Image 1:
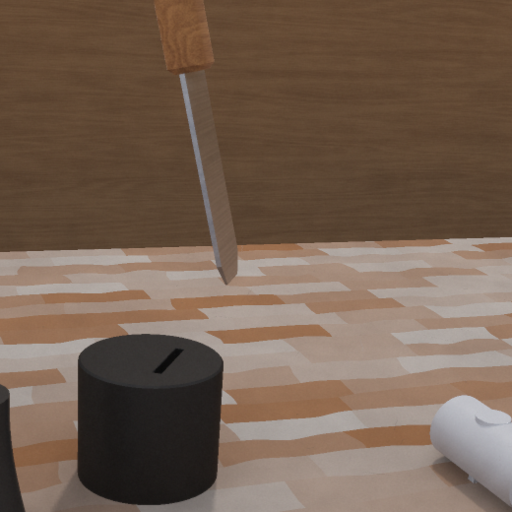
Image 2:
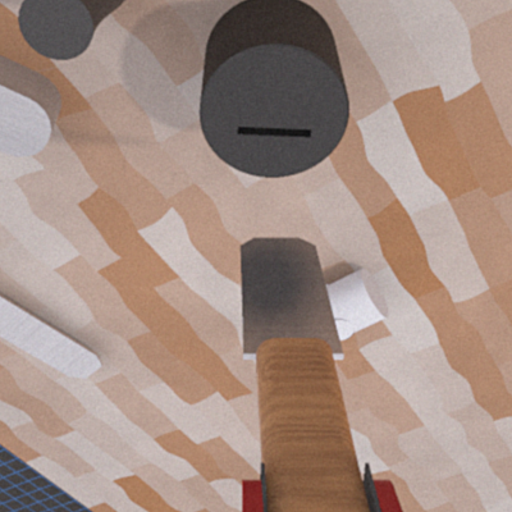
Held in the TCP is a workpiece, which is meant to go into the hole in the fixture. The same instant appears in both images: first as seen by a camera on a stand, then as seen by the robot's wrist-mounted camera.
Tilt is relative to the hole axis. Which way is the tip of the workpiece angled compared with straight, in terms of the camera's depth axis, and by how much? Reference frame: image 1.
Toward the camera, 4°
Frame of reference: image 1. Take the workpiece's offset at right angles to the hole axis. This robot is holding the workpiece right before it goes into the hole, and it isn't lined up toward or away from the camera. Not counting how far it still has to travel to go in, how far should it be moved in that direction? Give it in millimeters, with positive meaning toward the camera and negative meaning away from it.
-5 mm
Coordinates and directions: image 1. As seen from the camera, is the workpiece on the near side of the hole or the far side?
near
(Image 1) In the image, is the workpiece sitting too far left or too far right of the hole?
Right
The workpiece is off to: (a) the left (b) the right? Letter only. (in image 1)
b
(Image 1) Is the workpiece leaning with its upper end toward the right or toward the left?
Its upper end is leaning toward the left.
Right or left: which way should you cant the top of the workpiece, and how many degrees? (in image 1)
Right, 14 degrees
